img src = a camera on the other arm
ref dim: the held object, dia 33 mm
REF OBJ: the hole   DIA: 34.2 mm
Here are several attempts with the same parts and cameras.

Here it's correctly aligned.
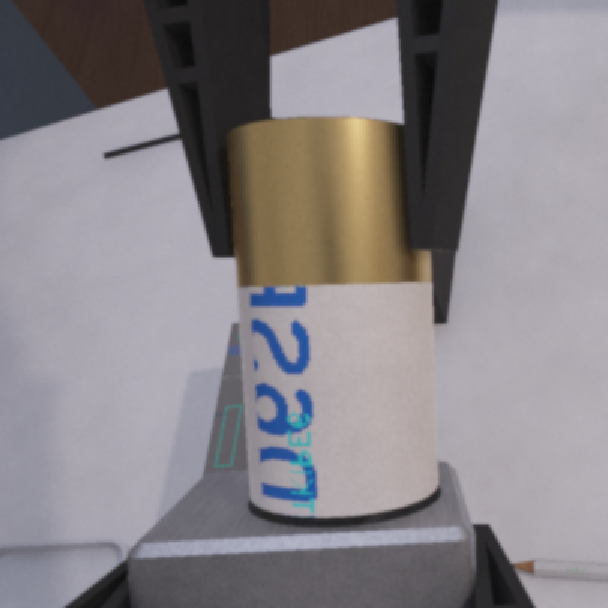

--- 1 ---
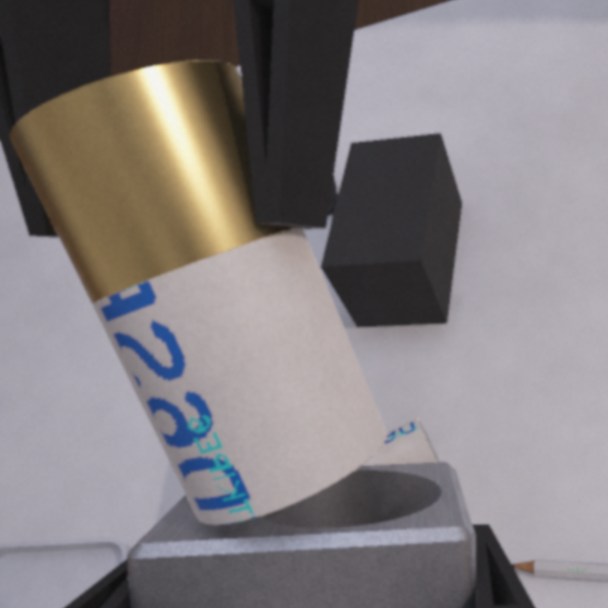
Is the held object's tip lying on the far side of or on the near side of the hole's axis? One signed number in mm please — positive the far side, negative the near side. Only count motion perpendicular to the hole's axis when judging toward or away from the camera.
-8
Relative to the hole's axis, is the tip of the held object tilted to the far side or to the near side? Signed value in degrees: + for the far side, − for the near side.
3
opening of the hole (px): (346, 495)
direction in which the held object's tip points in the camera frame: [0.35, 0.91, 0.22]

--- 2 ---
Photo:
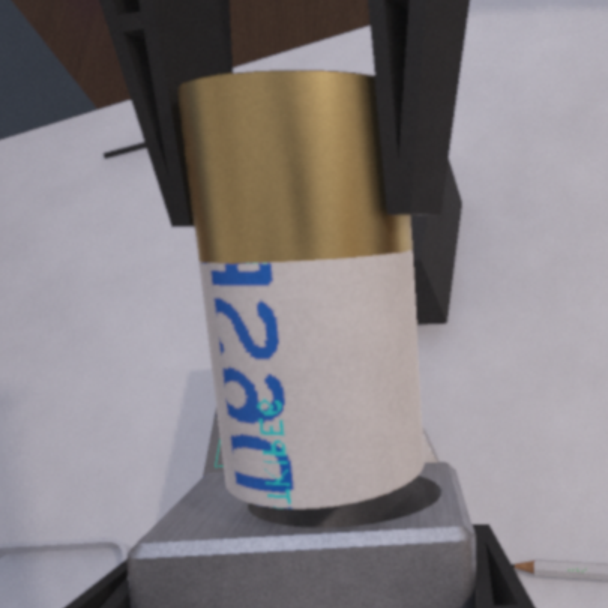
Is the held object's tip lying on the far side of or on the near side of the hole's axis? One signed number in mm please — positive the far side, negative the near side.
-6
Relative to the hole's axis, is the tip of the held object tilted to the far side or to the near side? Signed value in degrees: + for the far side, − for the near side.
5
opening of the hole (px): (346, 495)
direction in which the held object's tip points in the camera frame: [0.04, 0.97, 0.22]
